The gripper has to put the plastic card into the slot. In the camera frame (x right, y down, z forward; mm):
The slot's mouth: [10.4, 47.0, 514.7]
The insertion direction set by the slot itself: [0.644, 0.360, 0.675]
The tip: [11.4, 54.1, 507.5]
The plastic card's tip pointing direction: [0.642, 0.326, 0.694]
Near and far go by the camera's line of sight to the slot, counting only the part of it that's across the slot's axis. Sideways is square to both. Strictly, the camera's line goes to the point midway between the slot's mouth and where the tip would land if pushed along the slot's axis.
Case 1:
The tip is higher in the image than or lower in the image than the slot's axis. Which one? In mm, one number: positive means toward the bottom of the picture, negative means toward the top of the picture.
7
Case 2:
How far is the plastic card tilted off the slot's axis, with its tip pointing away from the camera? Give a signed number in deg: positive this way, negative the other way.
1
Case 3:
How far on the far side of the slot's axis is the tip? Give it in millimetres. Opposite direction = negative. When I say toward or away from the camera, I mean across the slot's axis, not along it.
-8
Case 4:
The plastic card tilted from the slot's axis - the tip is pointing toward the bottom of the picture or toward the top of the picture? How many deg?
2 degrees up
